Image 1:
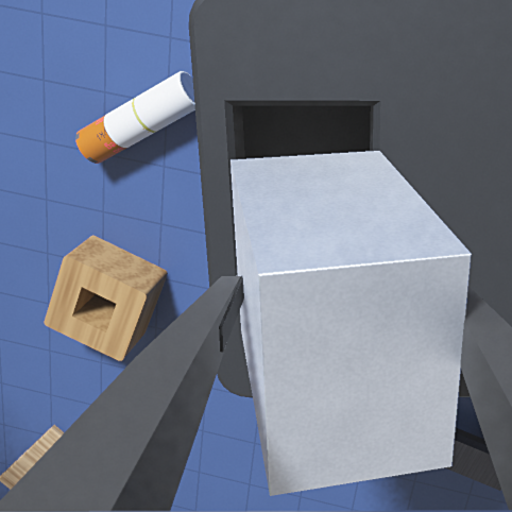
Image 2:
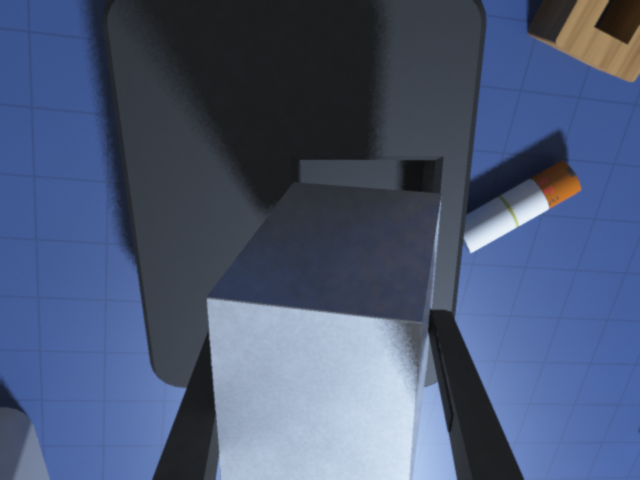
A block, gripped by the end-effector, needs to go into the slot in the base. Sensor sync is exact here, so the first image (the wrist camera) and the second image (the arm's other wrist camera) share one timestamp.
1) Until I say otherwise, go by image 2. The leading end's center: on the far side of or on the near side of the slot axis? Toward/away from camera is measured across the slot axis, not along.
near side
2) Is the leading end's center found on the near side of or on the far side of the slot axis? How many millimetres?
5 mm to the near side
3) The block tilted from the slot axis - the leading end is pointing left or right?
right
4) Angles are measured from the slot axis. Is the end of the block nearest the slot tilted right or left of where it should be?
right
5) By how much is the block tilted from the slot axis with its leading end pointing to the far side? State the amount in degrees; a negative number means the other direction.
4
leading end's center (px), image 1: [307, 243]
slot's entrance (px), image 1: [304, 193]
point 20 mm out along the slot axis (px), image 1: [301, 215]
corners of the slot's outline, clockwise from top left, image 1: [231, 106], [373, 107], [370, 271], [241, 270]
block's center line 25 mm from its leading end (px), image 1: [325, 285]
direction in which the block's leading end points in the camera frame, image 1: [-0.22, -0.41, 0.89]
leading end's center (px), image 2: [363, 273]
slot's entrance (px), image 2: [364, 241]
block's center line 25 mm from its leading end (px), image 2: [347, 318]
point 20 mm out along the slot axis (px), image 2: [368, 271]
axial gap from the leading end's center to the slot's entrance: 29 mm
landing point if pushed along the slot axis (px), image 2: [357, 228]
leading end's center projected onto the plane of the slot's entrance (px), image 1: [311, 206]
